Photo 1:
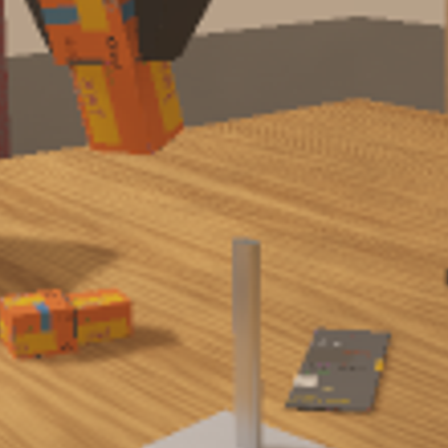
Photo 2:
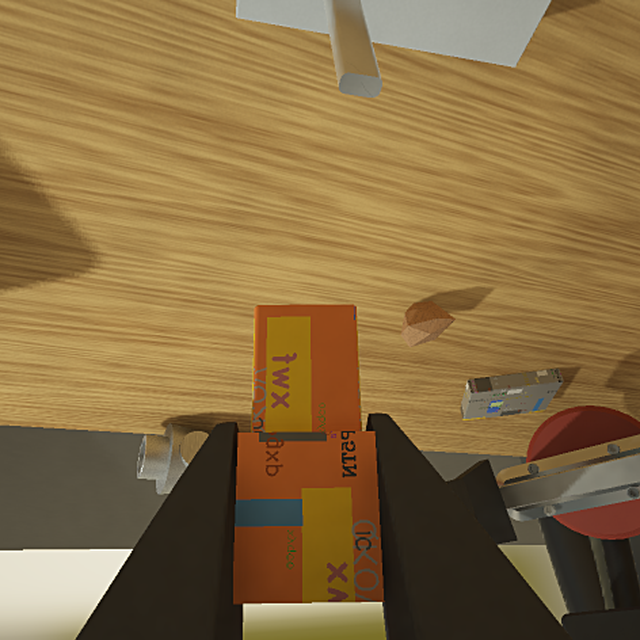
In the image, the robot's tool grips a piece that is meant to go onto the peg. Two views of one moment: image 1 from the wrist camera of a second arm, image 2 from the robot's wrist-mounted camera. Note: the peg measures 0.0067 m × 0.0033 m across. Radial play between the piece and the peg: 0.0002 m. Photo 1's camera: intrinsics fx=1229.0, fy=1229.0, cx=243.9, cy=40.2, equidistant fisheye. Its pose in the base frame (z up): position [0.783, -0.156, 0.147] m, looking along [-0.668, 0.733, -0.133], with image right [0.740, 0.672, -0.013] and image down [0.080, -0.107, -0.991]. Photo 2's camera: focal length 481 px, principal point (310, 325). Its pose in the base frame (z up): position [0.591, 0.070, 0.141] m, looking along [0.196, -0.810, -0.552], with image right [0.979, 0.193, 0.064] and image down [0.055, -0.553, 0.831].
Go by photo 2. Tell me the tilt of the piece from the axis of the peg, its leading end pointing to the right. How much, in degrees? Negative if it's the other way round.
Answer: 5
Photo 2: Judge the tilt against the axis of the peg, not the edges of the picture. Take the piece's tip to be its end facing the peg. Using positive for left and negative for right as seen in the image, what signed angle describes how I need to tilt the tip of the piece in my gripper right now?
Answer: 5°
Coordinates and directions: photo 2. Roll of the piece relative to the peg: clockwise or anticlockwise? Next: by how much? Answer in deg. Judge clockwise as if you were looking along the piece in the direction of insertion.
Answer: anticlockwise, 12°
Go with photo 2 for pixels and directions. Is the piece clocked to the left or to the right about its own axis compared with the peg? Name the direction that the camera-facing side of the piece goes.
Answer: left
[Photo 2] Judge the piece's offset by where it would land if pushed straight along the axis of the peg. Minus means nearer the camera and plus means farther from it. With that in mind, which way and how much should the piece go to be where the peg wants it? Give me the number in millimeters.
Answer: -22.6 mm
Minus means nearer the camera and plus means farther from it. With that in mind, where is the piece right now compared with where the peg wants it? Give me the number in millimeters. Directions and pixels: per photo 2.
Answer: +22.6 mm
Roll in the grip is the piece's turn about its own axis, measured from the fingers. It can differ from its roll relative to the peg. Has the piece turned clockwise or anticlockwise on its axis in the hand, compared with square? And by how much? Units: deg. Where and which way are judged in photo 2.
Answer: 0°
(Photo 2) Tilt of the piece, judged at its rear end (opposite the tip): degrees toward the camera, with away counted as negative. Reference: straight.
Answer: -15°
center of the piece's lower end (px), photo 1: (137, 140)
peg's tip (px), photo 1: (245, 241)
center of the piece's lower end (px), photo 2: (305, 317)
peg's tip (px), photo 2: (360, 85)
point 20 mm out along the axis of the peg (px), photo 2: (379, 170)
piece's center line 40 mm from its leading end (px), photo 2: (308, 590)
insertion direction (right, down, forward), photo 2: [-0.06, -0.83, 0.55]
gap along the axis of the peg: 25.9 mm
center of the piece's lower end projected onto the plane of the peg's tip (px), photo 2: (298, 207)
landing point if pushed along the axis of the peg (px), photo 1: (142, 264)
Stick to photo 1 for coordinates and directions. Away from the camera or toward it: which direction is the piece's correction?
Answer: Away from the camera.
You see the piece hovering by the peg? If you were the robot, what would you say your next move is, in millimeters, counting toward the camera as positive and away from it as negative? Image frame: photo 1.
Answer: -14.5 mm
